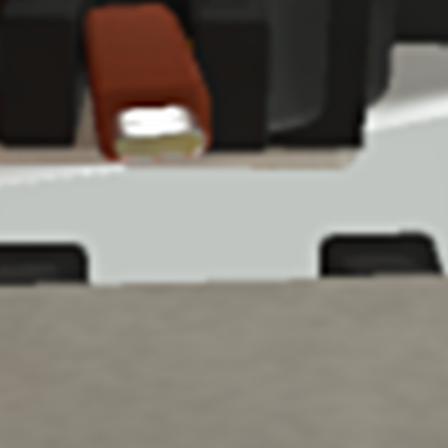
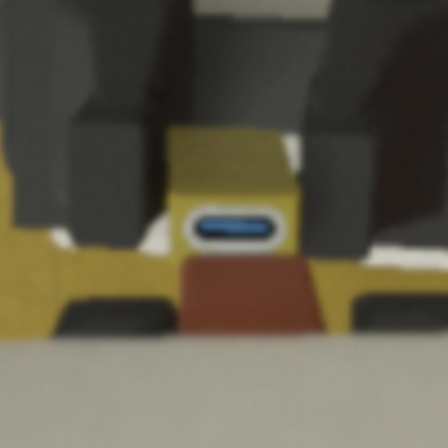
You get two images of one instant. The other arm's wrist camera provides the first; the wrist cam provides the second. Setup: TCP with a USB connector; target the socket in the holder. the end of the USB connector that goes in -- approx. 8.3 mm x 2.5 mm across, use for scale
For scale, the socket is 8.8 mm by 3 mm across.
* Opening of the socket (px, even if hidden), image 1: [181, 334]
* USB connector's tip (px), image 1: [159, 145]
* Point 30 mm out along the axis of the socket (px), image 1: [150, 207]
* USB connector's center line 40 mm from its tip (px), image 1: [131, 43]
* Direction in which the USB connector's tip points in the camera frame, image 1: [0.12, 0.33, -0.94]
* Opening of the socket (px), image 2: [234, 228]
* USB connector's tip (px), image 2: [240, 264]
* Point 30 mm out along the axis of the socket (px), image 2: [251, 334]
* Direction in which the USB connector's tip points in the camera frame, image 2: [-0.06, -0.32, 0.94]
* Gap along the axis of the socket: 29.2 mm
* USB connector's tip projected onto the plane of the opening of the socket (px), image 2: [225, 171]
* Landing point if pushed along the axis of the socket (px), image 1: [192, 256]
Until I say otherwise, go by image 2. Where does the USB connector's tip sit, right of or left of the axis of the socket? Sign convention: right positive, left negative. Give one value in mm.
0.0
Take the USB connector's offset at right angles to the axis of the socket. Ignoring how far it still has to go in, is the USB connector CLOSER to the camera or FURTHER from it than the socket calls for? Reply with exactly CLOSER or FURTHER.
CLOSER
